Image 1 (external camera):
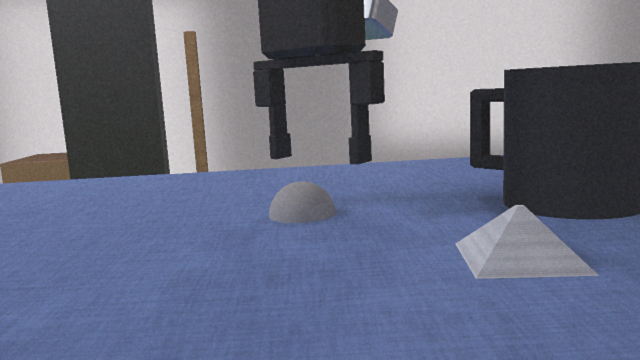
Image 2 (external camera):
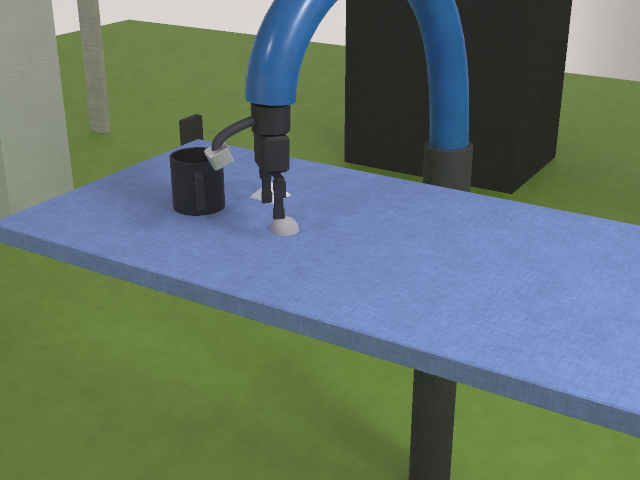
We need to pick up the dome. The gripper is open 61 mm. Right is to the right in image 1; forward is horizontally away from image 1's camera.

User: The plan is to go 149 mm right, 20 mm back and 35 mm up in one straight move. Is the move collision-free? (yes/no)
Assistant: no
